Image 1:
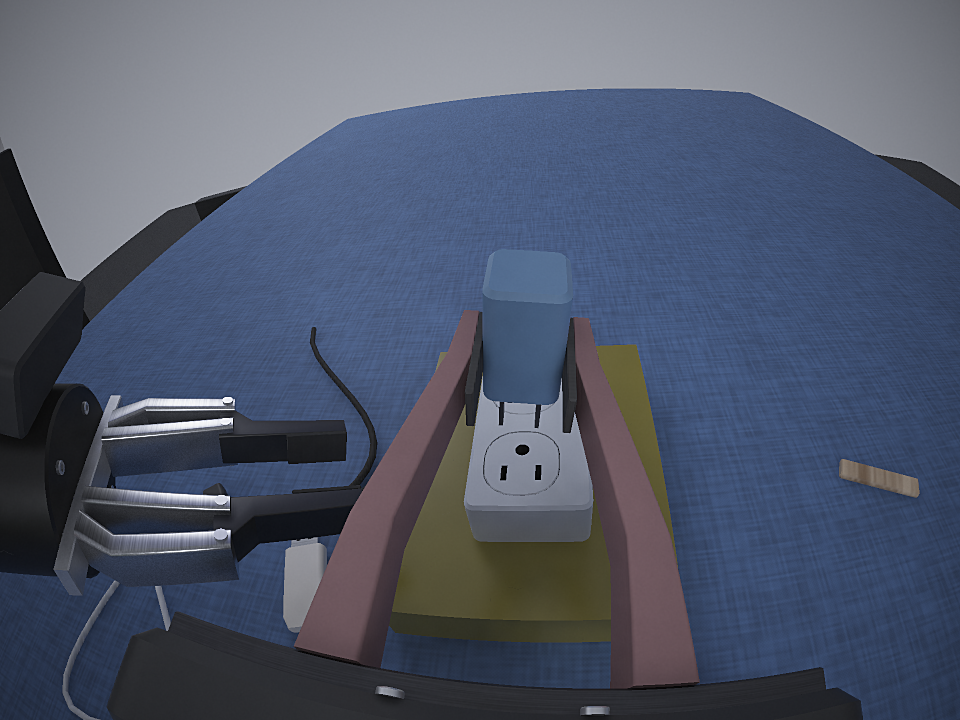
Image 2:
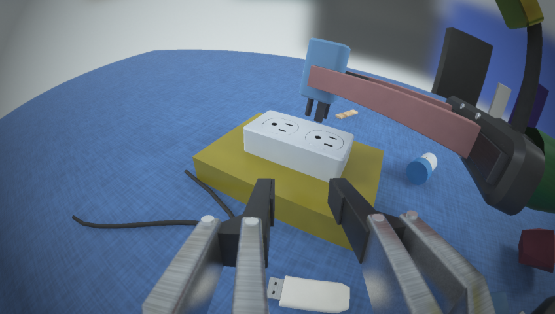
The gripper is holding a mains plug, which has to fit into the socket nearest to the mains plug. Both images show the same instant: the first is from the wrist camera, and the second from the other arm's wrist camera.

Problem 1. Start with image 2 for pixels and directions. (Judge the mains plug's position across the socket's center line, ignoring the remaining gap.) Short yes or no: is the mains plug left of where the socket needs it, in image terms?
Yes

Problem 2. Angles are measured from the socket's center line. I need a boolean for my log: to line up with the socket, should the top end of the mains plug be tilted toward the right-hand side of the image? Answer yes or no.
no

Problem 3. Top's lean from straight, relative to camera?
6° away from the camera.

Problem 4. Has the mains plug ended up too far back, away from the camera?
Yes
